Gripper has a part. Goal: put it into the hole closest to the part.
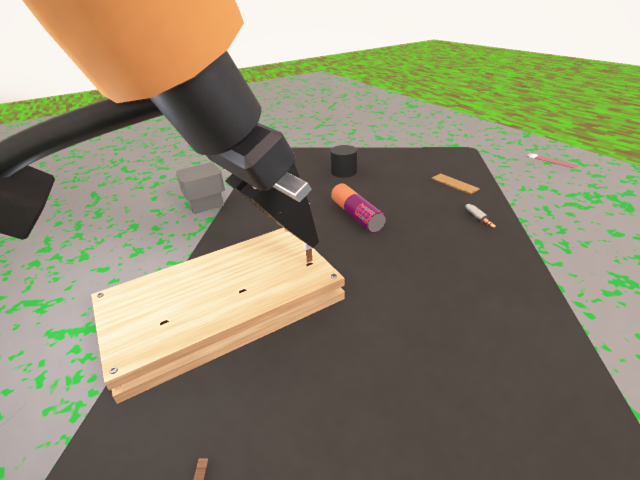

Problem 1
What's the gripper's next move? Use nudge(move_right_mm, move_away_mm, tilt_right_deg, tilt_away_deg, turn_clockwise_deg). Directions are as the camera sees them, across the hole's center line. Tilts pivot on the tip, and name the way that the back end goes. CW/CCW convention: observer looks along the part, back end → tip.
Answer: nudge(-0.1, -0.1, 0, 0, 0)
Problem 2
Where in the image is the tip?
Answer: [309, 261]
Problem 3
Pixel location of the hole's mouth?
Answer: [309, 264]
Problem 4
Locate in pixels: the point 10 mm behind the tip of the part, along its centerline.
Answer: [308, 250]
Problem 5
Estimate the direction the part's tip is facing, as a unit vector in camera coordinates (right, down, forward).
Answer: [0.05, 0.82, 0.57]
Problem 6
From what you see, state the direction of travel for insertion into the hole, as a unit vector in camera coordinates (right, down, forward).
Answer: [0.05, 0.82, 0.56]
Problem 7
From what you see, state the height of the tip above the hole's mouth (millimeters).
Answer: 2.7
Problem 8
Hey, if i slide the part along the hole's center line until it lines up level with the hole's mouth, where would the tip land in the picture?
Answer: [309, 264]
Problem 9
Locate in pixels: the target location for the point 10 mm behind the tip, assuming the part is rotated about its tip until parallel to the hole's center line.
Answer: [308, 250]
